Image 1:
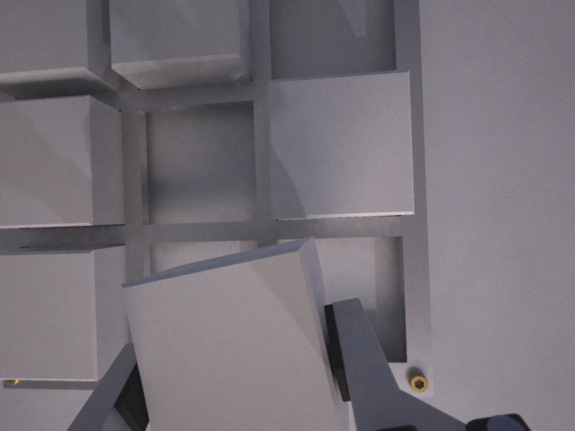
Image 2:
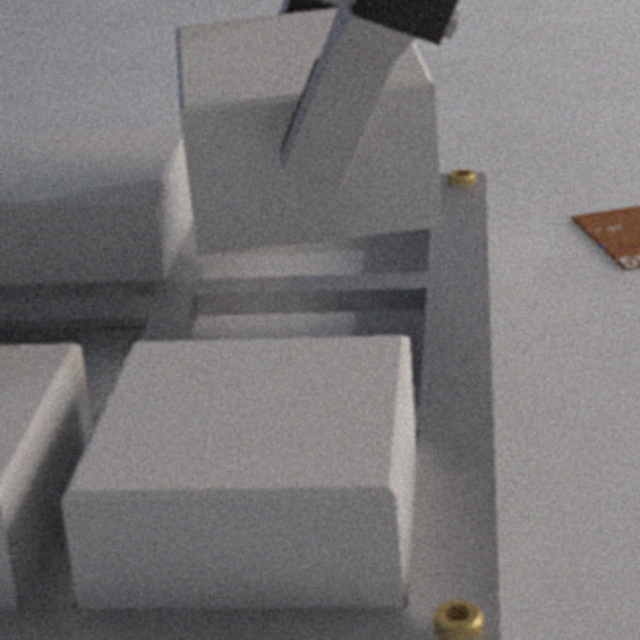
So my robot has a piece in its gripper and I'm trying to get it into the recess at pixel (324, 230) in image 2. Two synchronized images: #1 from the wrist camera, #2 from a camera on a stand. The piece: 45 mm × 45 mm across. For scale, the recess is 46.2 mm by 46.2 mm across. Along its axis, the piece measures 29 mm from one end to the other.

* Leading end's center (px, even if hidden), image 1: (260, 320)
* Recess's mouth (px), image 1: (340, 300)
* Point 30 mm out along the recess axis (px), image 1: (349, 329)
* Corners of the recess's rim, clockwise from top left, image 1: (277, 239), (402, 236), (407, 362), (281, 361)
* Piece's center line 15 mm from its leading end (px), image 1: (246, 339)
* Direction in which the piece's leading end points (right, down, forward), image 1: [0.17, 0.00, 0.98]
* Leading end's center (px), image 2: (308, 191)
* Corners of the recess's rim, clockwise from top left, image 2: (234, 195), (432, 187), (427, 272), (201, 278)
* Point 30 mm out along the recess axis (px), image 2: (313, 99)
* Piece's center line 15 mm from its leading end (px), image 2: (302, 120)
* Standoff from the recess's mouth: 20 mm
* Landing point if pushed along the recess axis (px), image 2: (316, 282)
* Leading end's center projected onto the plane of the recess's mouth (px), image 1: (270, 303)
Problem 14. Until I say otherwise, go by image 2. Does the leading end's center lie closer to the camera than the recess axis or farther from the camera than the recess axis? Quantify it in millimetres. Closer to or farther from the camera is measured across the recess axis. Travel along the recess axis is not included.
27 mm closer
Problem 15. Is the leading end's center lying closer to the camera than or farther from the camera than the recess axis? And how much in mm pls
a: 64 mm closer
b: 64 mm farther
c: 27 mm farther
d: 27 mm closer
d
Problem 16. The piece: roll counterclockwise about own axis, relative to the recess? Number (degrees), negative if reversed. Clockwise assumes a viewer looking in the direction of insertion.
+11
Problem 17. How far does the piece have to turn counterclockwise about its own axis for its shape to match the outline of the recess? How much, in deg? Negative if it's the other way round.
-11
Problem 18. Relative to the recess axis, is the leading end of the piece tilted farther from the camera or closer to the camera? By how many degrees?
5° farther
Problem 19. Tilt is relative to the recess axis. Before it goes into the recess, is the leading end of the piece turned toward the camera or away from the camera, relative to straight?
away
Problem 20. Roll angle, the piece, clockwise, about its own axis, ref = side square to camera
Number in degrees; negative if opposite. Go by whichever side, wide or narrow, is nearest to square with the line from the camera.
-3
